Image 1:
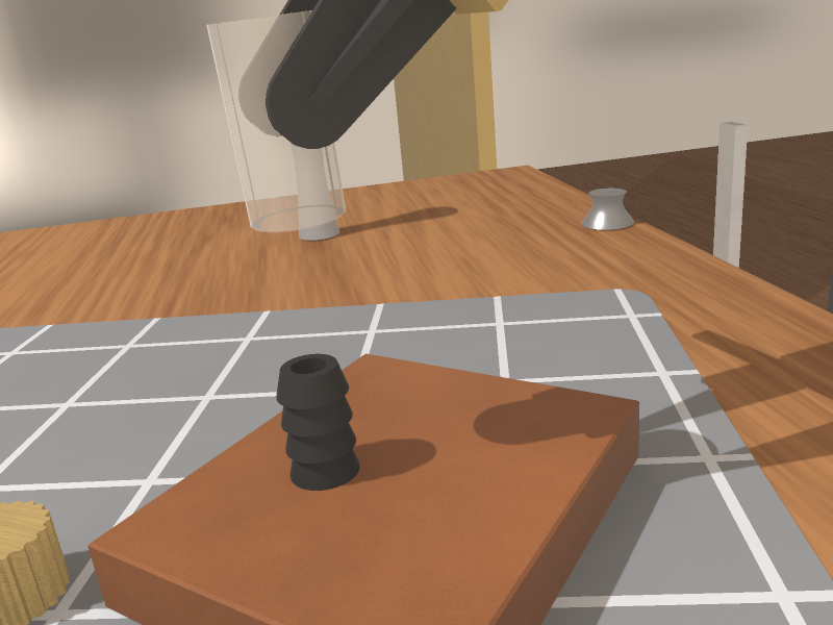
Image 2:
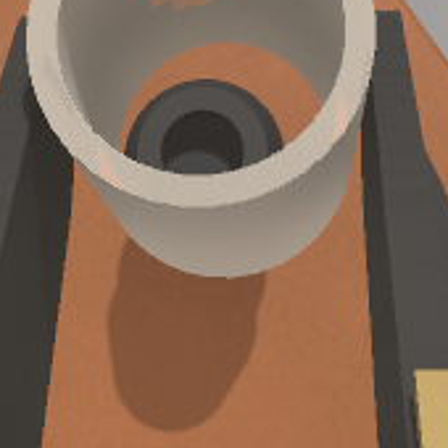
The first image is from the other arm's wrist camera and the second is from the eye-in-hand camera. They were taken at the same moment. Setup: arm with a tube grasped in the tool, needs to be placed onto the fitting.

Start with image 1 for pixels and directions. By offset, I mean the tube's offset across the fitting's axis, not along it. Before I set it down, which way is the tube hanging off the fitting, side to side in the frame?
Right
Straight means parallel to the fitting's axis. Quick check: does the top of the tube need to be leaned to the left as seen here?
No.
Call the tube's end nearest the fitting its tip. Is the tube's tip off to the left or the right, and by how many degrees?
The right, 2.3°
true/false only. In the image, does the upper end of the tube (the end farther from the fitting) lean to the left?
true
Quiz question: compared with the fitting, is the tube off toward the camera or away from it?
Away from it
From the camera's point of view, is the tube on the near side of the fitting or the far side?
The far side.
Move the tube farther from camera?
No
